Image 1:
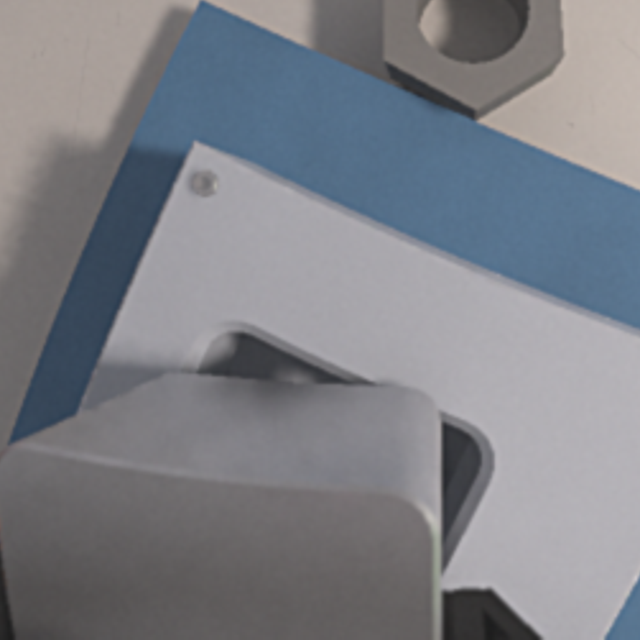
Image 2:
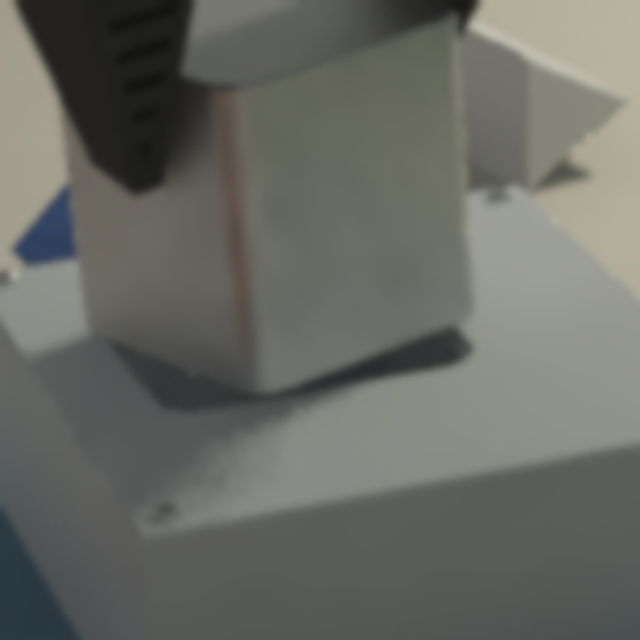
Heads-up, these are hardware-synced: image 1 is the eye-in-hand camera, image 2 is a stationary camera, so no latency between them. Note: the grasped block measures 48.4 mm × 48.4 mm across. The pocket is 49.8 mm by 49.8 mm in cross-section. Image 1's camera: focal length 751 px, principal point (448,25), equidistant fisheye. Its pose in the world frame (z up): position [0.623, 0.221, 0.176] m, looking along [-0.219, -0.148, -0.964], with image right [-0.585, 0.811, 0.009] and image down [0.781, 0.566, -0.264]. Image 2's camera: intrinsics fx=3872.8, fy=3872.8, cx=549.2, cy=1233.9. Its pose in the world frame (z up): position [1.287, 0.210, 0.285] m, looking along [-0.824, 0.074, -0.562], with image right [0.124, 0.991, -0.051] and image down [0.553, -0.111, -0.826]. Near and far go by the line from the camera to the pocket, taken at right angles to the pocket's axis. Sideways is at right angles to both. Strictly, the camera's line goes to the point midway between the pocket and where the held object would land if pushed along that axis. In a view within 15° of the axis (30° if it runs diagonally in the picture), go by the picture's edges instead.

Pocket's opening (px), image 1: (295,510)
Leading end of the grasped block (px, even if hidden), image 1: (291,518)
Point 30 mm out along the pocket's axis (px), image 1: (254,586)
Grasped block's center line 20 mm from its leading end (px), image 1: (265,566)
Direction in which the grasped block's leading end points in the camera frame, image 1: [-0.01, 0.26, 0.96]
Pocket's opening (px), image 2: (280,333)
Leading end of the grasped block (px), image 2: (280,321)
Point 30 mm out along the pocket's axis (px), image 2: (263,153)
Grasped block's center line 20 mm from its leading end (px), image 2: (269,201)
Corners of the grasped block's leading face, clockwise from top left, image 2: (77,328), (298,248), (484,314), (260,400)
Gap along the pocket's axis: 2 mm
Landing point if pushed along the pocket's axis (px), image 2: (281,334)
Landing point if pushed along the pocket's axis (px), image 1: (294,513)
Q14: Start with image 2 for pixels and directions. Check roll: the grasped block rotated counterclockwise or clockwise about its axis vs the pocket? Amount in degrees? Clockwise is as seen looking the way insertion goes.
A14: 24 degrees counterclockwise
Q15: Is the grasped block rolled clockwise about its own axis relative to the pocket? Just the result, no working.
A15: No
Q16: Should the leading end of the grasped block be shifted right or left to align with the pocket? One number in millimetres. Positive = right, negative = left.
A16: 0
